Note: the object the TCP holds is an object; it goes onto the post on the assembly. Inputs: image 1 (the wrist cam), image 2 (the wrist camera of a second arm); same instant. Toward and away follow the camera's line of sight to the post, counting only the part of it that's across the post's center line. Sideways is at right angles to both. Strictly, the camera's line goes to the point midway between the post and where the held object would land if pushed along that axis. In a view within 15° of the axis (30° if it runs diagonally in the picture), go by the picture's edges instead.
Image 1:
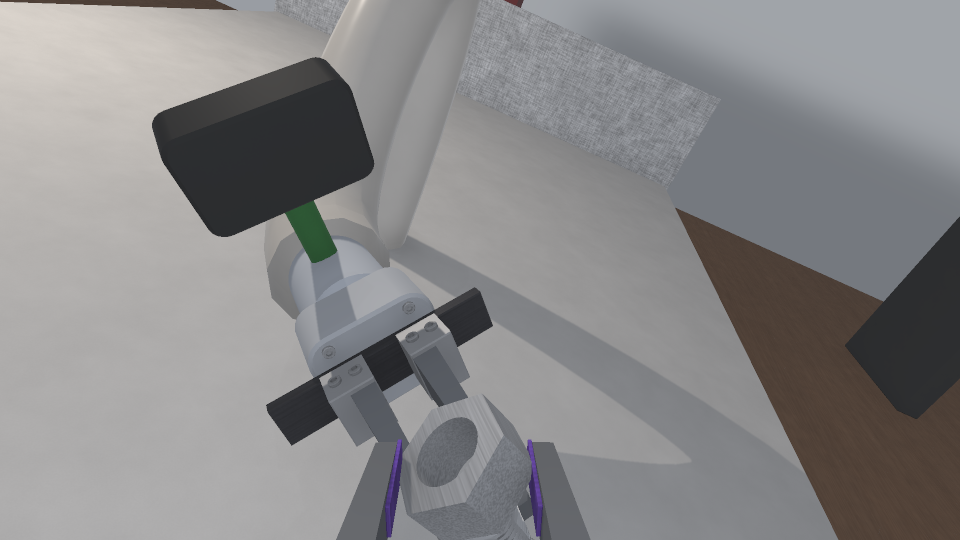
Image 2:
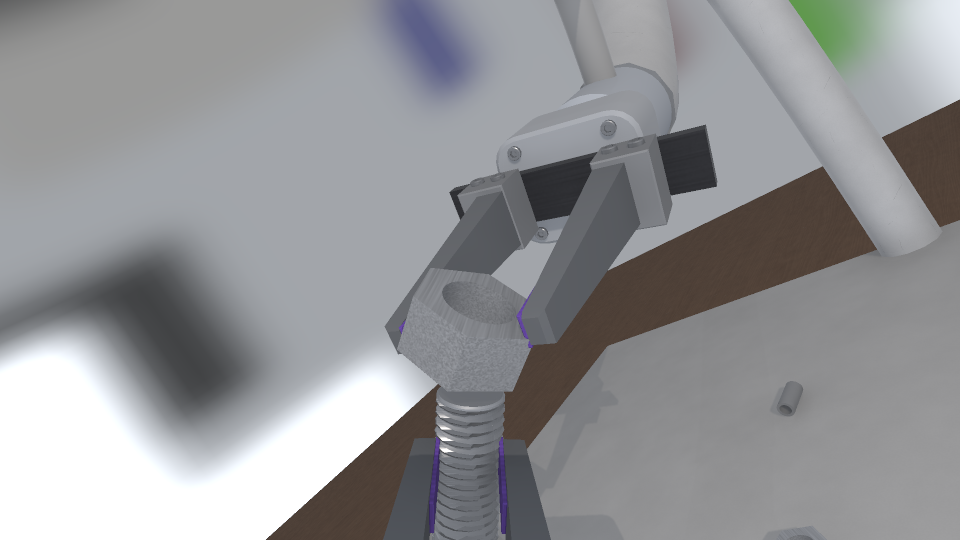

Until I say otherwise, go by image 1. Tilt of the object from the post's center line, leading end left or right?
right
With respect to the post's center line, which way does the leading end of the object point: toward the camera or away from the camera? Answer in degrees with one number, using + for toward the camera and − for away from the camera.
12
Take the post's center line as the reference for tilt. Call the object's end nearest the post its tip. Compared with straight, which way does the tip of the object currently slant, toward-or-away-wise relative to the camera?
Toward the camera
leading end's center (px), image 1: (481, 481)
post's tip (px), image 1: (481, 506)
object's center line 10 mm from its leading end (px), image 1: (456, 459)
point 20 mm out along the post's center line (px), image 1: (458, 461)
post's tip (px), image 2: (470, 391)
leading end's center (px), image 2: (460, 352)
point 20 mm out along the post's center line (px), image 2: (474, 306)
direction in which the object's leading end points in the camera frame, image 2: [-0.31, 0.86, 0.40]
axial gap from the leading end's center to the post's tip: 9.0 mm
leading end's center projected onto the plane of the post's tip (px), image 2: (459, 391)
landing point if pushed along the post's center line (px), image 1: (491, 500)
